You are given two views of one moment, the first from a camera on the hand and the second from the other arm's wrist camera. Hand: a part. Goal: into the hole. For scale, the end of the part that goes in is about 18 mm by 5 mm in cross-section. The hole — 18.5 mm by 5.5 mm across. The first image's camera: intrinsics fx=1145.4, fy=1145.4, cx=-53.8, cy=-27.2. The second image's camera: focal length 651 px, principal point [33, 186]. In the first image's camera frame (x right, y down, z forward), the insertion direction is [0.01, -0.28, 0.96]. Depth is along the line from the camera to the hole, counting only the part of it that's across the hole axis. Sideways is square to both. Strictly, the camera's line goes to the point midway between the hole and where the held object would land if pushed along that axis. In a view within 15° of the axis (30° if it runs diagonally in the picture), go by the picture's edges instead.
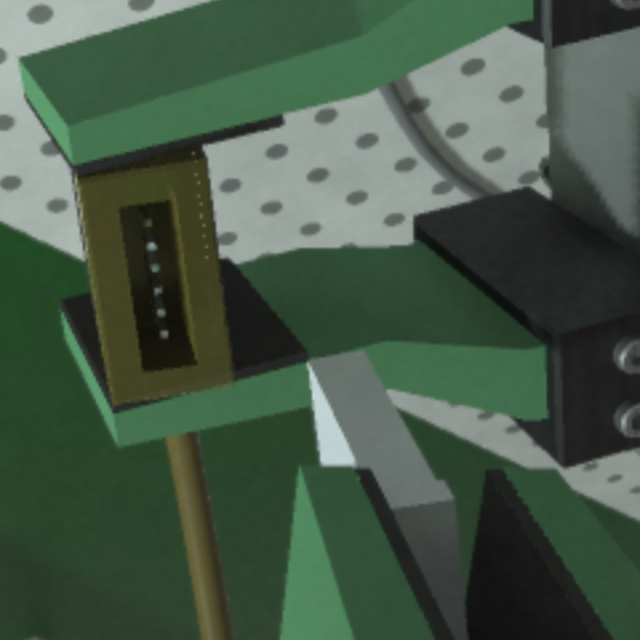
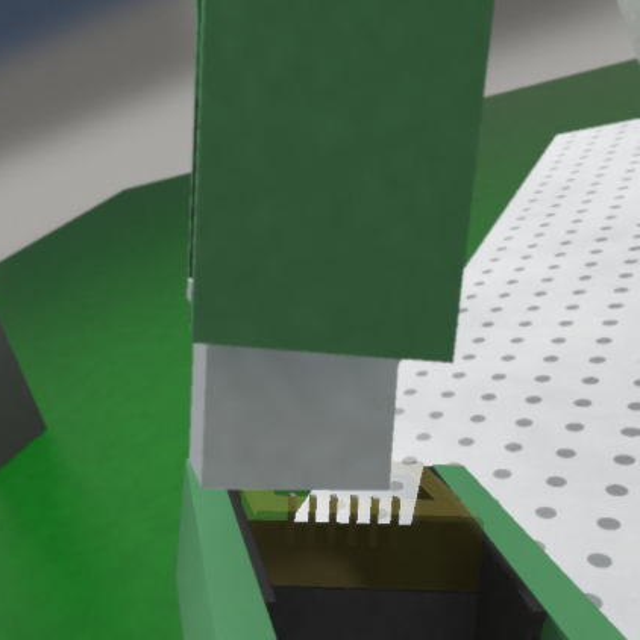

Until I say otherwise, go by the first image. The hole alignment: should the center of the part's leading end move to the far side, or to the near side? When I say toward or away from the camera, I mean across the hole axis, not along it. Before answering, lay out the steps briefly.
The first image: leading end at [344, 436], hole at [159, 287]
The second image: leading end at [285, 477], hole at [345, 484]
Let g be the gap along the axis, d the offset away from the first image's camera, and s the offset to the right in the first image
s ≈ 11.0 mm
In the first image it looks 16.8 mm out along the axis: 0.54 g + 0.84 d - 0.07 s = 16.8
In the second image it looks -0.7 mm out along the axis: 0.88 g - 0.29 d - 0.37 s = -0.7
Solving: g = 8.8 mm, d = 15.2 mm
So: Near side
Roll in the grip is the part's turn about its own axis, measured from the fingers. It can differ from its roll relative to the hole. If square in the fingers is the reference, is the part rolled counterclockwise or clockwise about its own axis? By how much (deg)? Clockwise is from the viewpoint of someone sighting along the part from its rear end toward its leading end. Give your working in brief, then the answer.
Across its leading end, its midline runs from [317, 440] to [371, 432]
Square in the fingers, that would run from [317, 436] to [371, 436]
So it's rolled about 12° counterclockwise
So: Counterclockwise, 12°
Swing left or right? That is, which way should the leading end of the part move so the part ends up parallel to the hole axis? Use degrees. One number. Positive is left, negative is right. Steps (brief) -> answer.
Leading end at [344, 436]
10 mm back along its center line: [383, 516]
If it were straight, that would be at [383, 516]
The difference has a component of 0.0 px right
At about 12.18 px/mm, that's 0.0 / 12.18 = 0.0 mm
Its rear end leans asin(0.0 / 10) = 0° that way
So: 0
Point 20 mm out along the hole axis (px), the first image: [200, 423]
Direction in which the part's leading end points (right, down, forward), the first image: [0.01, -0.28, 0.96]
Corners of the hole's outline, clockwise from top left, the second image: [261, 470], [410, 474], [435, 500], [276, 495]
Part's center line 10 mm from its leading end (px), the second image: [290, 381]
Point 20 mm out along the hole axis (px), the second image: [355, 326]
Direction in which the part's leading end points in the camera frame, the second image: [-0.01, 0.99, 0.11]
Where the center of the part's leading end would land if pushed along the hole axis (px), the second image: [281, 560]
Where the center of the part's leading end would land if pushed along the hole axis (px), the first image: [315, 376]
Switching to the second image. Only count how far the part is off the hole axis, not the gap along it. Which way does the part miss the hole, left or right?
left
